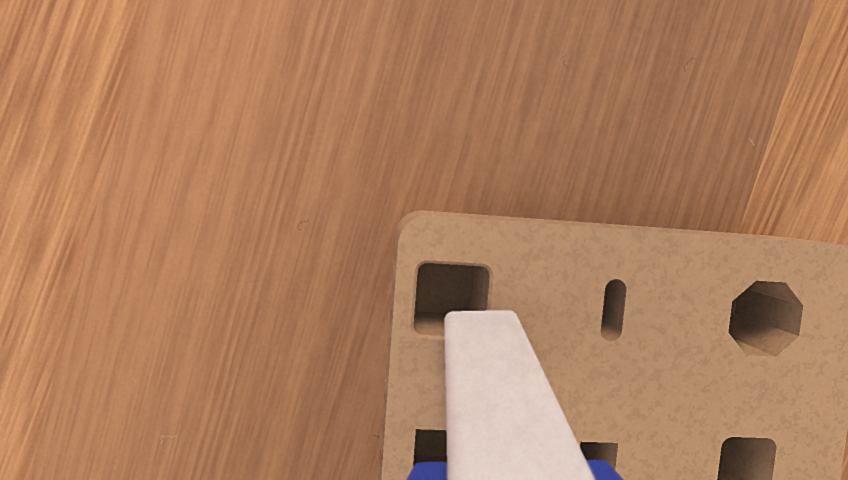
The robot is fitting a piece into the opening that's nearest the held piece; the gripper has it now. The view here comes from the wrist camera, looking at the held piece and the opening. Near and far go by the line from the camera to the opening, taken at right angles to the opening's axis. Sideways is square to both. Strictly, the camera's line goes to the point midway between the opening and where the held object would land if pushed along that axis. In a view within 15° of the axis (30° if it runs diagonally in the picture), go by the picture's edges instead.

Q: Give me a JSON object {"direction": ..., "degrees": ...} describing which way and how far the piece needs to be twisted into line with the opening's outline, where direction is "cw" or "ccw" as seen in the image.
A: {"direction": "cw", "degrees": 6}
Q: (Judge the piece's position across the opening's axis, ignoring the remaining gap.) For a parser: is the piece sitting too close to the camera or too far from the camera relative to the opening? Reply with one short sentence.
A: It is too far from the camera.
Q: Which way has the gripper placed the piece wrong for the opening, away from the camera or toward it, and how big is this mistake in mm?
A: Away from the camera, 15.1 mm.
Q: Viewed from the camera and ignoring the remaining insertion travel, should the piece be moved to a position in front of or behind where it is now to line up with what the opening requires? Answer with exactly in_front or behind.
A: in_front
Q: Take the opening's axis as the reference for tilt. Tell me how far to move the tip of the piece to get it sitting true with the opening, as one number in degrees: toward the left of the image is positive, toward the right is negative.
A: 7°
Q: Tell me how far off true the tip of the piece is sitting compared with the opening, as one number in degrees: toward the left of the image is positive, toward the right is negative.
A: -7°
